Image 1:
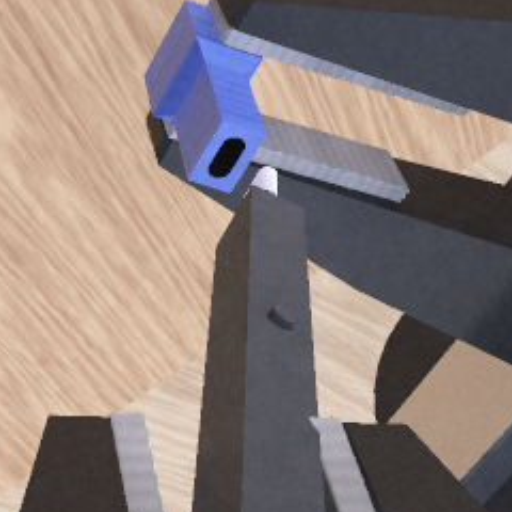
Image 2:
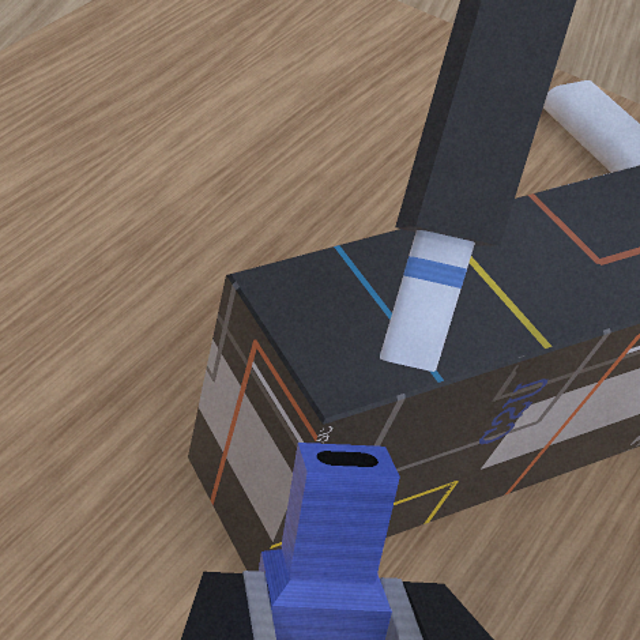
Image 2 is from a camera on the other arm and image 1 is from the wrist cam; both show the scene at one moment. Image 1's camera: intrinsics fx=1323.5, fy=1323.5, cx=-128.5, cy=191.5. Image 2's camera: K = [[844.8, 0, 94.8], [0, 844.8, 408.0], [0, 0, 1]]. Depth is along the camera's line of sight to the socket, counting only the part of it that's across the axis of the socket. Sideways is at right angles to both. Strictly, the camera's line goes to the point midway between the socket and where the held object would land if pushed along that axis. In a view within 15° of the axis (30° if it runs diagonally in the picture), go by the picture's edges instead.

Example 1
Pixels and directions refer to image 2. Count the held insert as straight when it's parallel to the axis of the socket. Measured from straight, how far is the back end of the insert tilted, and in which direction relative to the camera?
20°, away from the camera
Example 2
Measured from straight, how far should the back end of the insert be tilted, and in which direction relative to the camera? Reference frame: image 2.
20°, toward the camera
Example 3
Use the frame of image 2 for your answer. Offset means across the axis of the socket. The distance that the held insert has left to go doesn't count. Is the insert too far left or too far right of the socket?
right
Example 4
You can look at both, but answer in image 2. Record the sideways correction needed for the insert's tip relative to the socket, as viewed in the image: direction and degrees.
Right, 4°
